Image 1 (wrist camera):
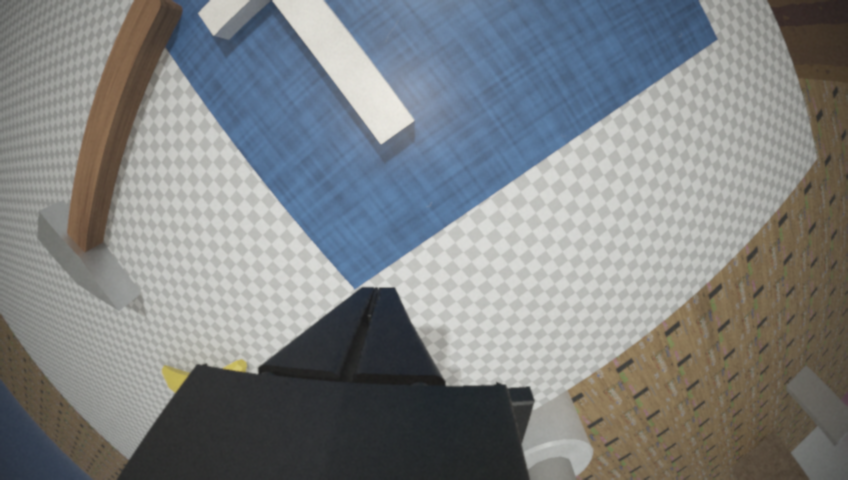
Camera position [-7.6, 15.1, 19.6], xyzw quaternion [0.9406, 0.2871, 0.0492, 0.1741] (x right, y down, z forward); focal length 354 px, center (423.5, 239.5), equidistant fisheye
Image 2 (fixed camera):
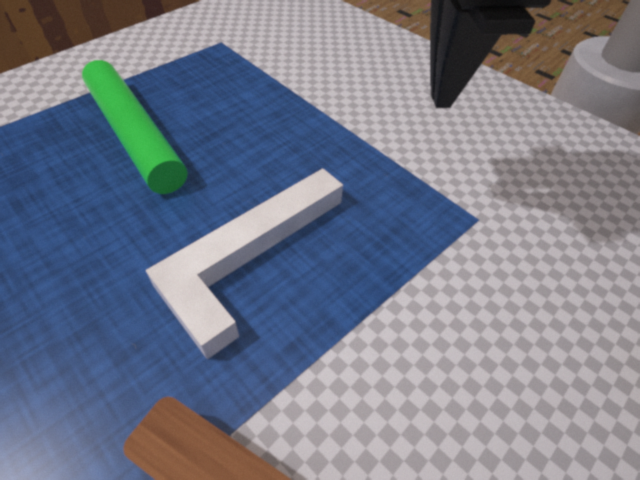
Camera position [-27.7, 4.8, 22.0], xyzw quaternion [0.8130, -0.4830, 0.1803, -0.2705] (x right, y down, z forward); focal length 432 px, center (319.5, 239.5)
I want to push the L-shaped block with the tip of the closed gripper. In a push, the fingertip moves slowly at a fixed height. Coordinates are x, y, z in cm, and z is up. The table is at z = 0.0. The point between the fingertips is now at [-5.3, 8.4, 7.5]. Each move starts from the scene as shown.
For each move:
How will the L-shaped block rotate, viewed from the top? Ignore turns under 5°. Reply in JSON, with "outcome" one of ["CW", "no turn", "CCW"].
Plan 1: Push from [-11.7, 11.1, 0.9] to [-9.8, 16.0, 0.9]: {"outcome": "CCW"}
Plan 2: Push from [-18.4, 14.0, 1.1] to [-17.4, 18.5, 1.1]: {"outcome": "CW"}
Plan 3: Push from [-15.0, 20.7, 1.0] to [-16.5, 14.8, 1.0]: {"outcome": "CCW"}
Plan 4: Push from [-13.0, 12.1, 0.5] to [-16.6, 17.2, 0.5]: {"outcome": "CCW"}
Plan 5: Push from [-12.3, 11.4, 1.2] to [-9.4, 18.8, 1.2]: {"outcome": "CCW"}
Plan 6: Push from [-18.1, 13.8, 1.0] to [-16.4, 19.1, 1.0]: {"outcome": "CW"}
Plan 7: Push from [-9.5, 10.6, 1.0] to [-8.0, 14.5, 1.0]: {"outcome": "CCW"}
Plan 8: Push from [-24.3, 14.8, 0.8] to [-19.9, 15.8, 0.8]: {"outcome": "no turn"}
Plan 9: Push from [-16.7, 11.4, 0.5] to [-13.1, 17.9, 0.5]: {"outcome": "CCW"}
